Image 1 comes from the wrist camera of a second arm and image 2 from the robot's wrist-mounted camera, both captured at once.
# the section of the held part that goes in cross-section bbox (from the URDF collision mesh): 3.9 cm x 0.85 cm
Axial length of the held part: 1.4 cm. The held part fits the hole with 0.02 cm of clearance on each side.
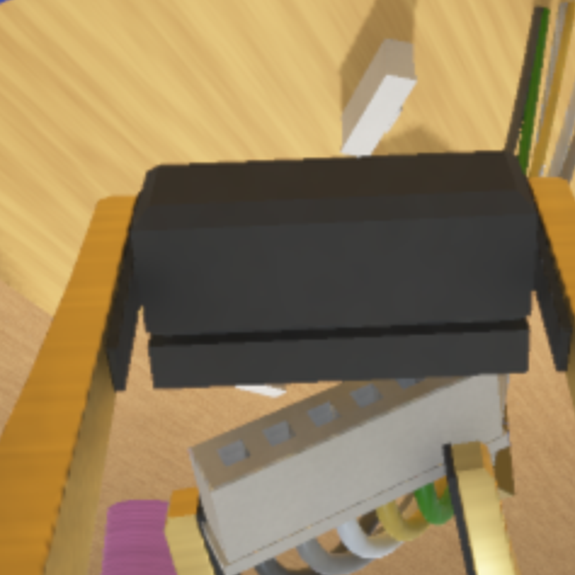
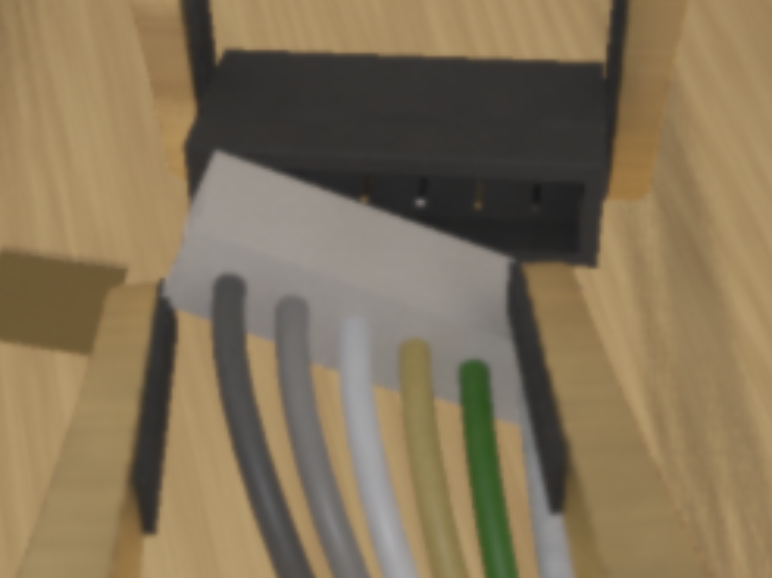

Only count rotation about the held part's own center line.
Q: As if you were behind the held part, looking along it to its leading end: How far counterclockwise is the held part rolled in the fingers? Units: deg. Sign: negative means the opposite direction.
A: -25
